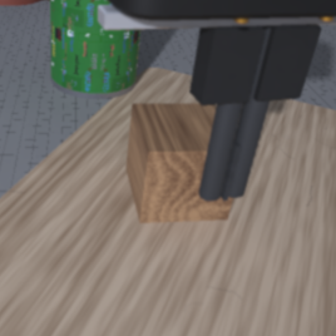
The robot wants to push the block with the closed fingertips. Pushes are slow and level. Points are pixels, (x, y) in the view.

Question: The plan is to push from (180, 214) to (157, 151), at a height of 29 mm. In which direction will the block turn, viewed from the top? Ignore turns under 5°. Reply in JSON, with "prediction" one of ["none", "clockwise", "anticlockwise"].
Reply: {"prediction": "clockwise"}
